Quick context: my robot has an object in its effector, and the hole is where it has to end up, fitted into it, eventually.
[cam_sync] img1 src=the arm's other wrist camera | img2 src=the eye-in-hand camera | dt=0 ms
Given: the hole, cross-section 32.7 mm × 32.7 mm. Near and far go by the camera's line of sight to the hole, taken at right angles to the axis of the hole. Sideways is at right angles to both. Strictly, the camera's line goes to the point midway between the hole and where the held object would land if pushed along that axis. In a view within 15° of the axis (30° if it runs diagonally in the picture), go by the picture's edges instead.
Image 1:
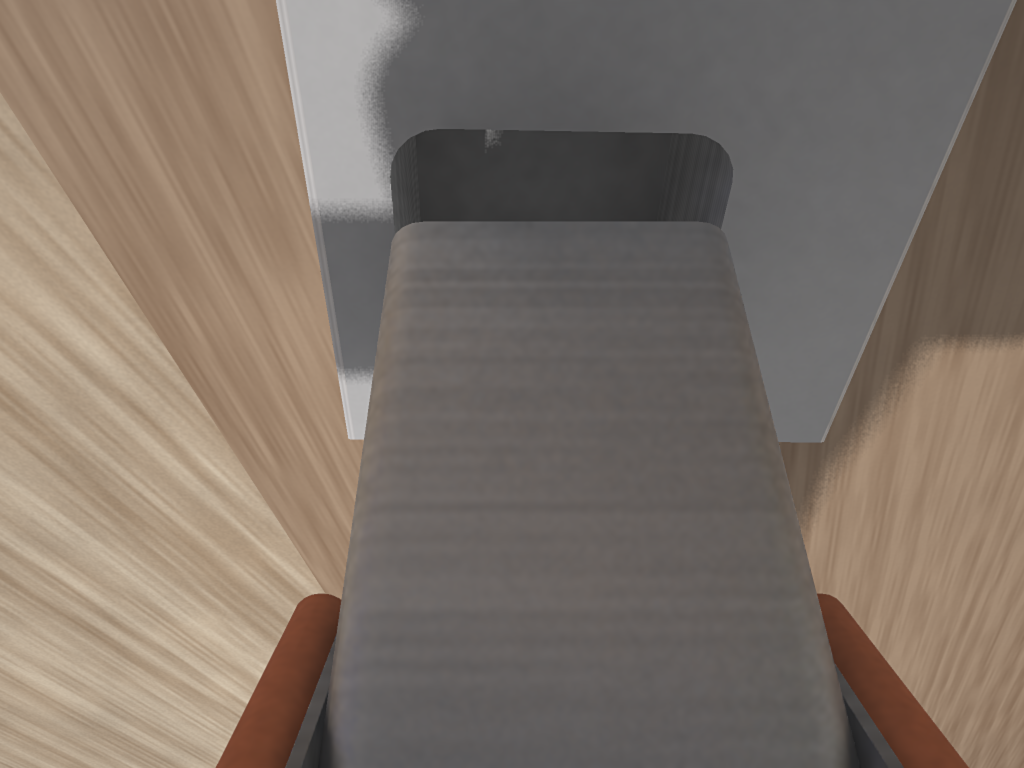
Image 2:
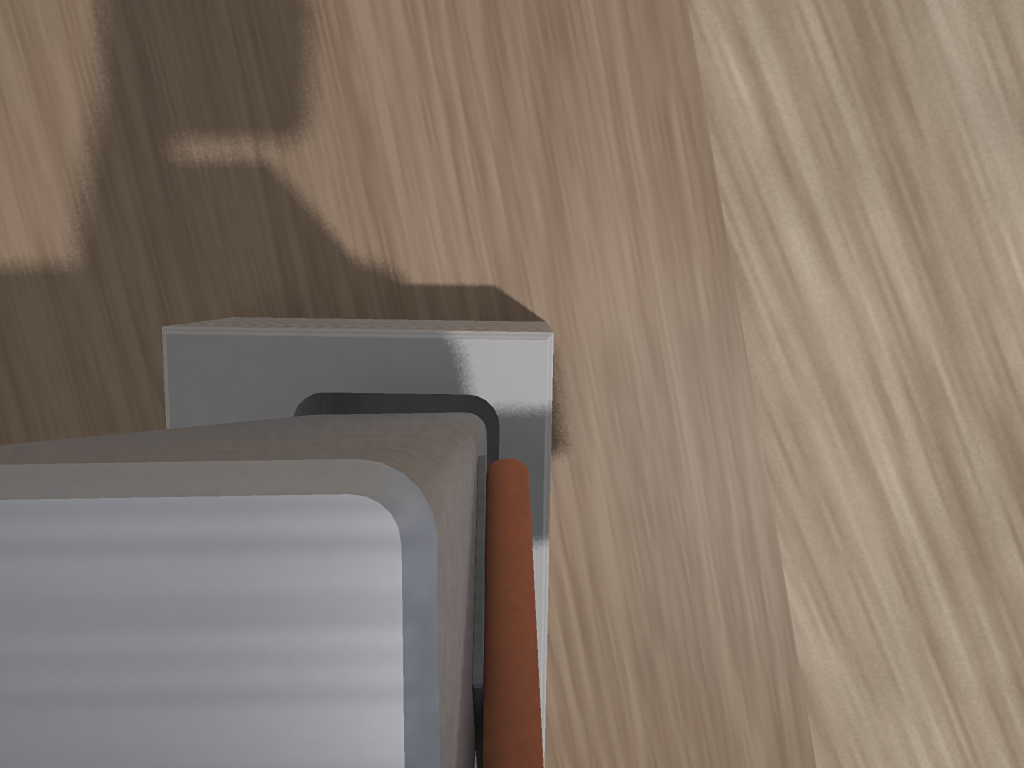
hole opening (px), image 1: [554, 278]
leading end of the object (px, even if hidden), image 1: [553, 328]
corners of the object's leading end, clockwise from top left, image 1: [404, 223], [715, 223], [667, 409], [429, 409]
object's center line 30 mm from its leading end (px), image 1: [566, 628]
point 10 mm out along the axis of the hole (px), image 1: [560, 339]
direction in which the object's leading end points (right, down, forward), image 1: [0.00, -0.78, 0.62]
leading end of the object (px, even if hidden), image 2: [392, 509]
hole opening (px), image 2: [396, 494]
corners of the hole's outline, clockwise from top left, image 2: [292, 391], [499, 395], [497, 594], [296, 590]
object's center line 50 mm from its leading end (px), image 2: [310, 591]
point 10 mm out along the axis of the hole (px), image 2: [386, 512]
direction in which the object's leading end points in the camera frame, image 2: [-0.01, 0.02, 1.00]
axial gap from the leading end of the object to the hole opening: 8 mm
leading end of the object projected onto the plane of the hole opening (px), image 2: [400, 494]
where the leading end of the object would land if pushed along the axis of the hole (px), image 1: [549, 278]
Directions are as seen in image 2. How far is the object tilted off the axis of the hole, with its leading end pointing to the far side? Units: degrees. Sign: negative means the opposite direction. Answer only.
+8
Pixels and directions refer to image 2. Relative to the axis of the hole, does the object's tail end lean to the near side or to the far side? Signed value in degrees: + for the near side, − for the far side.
+8
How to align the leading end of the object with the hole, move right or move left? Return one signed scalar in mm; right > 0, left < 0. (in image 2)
-1
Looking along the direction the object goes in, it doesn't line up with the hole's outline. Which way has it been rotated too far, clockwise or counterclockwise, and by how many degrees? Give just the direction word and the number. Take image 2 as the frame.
counterclockwise 2
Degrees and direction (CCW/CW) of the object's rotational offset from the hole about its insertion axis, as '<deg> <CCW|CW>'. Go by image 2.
2 CCW
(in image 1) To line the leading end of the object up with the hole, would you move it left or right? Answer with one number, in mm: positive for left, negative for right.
-1
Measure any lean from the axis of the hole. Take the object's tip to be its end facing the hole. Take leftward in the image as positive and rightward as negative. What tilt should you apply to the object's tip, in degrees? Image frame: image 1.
2°
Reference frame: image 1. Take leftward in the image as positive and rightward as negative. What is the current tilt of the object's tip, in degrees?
-2°
